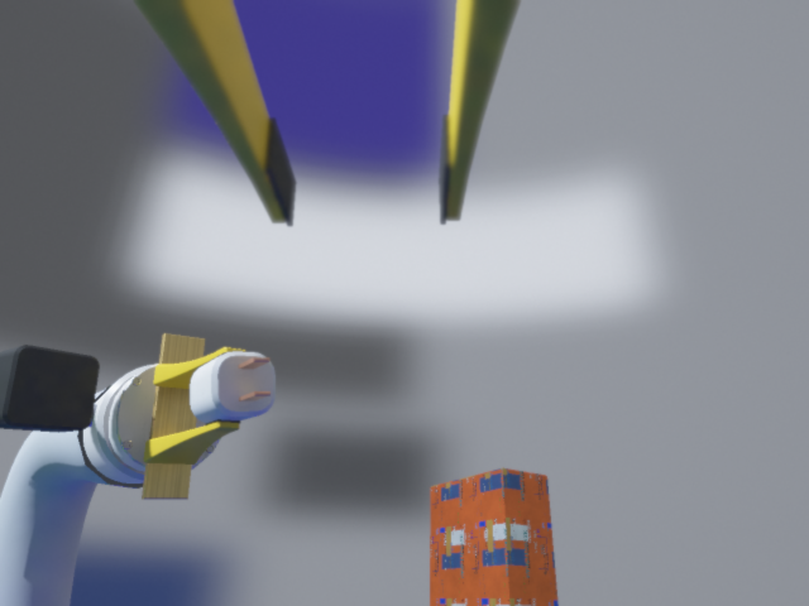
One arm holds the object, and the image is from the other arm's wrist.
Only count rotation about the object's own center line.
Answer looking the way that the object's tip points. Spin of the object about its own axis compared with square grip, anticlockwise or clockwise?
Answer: clockwise
